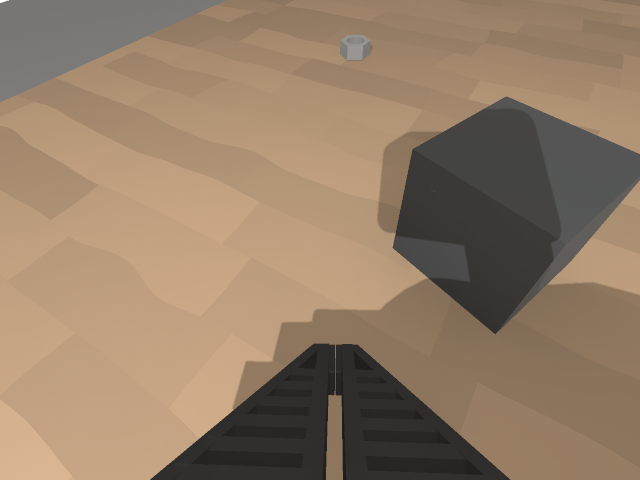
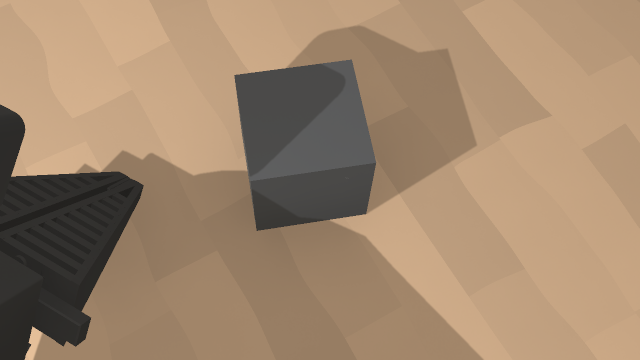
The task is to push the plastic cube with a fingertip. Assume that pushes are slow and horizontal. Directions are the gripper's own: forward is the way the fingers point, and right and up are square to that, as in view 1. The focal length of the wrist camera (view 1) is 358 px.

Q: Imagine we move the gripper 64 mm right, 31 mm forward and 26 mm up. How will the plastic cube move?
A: It slides, and turns counterclockwise by about 30° (seen from above).

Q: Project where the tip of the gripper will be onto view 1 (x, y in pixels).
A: [511, 251]

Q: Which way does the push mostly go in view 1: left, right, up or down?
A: right

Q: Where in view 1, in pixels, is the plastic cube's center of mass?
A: [501, 212]
